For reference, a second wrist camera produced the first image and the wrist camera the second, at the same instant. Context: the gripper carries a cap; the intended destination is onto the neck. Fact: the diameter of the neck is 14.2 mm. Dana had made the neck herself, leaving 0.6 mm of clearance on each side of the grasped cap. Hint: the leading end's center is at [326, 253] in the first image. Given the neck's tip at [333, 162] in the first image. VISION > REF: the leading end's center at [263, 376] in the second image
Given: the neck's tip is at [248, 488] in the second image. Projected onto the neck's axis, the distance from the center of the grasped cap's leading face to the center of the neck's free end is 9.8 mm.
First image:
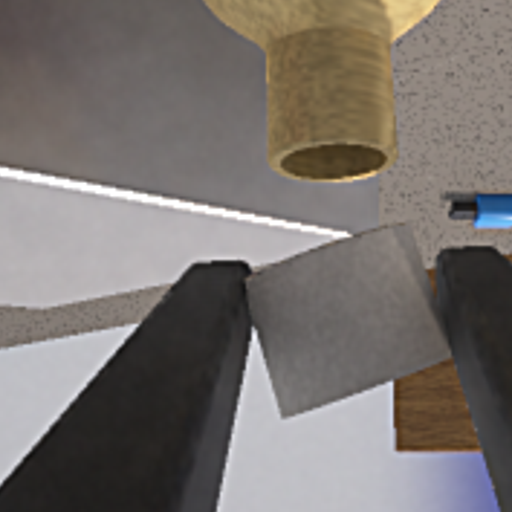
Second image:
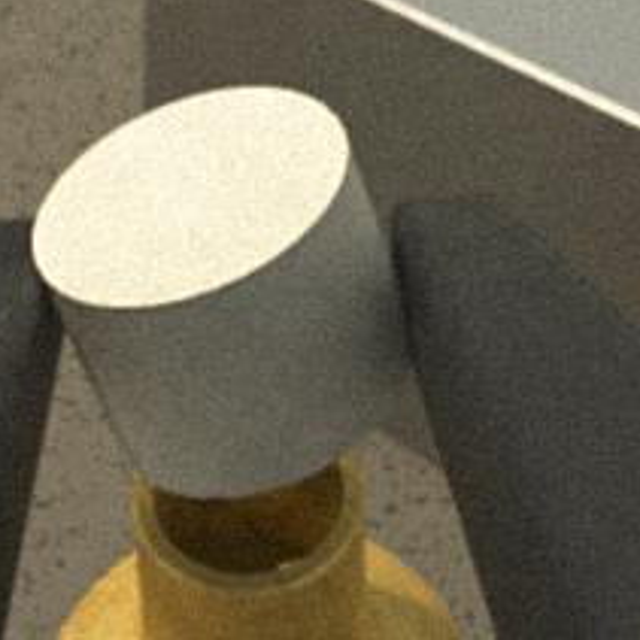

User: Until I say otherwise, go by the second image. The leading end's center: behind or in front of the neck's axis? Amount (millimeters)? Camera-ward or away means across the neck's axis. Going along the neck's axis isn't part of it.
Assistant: in front, 0.1 mm
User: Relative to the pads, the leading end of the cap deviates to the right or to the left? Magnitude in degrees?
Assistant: right, 15.8 degrees
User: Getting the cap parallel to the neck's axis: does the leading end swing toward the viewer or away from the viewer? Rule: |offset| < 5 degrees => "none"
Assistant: away
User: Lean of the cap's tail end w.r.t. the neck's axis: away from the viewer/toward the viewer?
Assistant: away
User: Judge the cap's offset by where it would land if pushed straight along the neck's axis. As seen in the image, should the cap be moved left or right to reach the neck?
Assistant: Left
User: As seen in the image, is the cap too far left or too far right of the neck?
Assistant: Too far right
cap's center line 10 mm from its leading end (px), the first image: [357, 350]
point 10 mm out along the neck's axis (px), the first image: [338, 254]
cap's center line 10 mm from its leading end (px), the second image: [209, 240]
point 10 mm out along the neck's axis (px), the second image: [242, 373]
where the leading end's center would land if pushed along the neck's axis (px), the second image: [268, 489]
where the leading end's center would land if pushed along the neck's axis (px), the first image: [322, 162]
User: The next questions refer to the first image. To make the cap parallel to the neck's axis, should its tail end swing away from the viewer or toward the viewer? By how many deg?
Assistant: toward, 8.3 degrees
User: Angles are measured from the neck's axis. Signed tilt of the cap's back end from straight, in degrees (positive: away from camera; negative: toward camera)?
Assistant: +8.3°
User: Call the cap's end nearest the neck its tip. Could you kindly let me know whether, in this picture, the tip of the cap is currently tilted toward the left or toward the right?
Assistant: The tip is tilted toward the left.
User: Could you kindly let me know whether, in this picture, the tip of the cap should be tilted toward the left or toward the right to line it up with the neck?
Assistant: The tip should be tilted toward the right.
